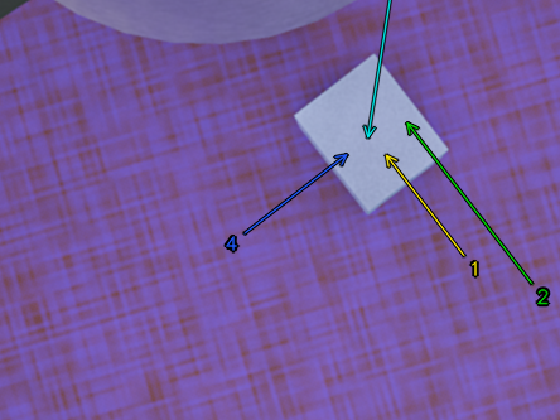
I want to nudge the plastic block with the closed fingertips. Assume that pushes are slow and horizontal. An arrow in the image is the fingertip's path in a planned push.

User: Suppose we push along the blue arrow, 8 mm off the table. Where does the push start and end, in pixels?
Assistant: From [244, 233] to [346, 154]

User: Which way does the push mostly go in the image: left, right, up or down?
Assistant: right

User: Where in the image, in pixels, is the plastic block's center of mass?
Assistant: [370, 137]

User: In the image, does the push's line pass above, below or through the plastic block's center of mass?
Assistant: Through it

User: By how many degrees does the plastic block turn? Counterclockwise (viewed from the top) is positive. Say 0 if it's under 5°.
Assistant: 0
